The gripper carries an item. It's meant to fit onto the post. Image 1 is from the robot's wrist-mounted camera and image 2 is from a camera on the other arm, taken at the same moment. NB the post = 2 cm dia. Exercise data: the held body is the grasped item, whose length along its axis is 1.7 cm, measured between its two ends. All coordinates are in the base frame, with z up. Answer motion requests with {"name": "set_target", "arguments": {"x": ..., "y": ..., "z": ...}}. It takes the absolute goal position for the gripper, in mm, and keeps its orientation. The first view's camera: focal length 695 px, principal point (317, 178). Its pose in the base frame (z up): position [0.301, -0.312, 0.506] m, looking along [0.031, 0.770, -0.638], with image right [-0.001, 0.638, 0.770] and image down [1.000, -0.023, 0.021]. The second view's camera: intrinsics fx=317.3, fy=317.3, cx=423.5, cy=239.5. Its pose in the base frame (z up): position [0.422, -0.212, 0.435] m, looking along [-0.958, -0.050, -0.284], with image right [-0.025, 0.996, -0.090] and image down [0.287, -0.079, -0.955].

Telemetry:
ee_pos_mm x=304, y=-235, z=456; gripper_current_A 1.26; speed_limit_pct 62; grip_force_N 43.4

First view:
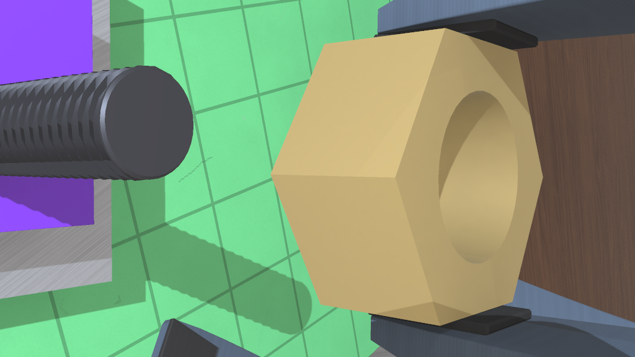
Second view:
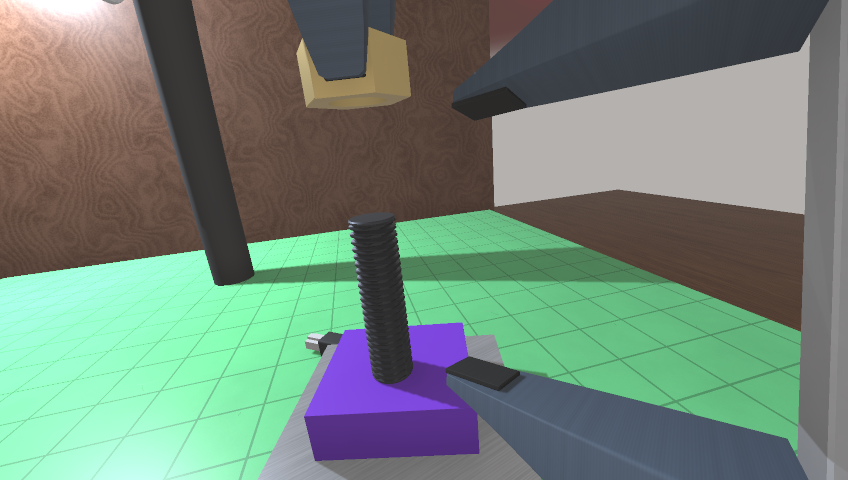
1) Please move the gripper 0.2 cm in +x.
{"name": "set_target", "arguments": {"x": 306, "y": -235, "z": 456}}
